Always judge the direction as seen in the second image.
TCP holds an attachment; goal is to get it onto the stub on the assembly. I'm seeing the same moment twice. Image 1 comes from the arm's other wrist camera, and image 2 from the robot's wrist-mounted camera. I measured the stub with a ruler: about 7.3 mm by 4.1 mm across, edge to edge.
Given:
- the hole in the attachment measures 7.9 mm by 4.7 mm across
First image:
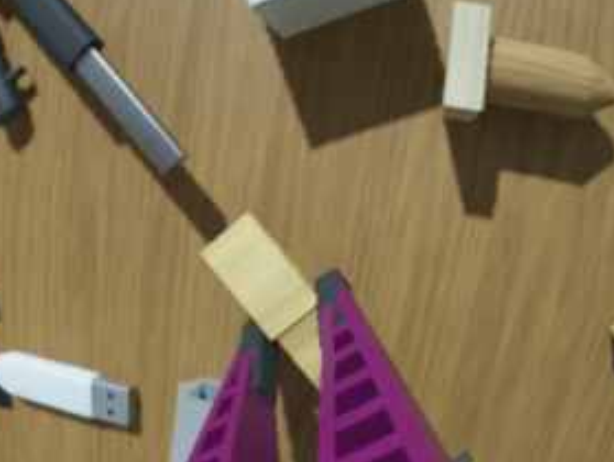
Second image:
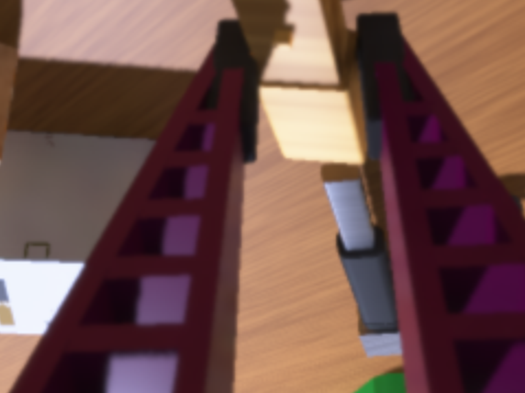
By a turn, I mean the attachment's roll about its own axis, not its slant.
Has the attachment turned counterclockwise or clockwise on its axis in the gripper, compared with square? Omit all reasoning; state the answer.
Clockwise
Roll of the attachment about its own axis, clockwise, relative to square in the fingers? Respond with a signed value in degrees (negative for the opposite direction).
+10
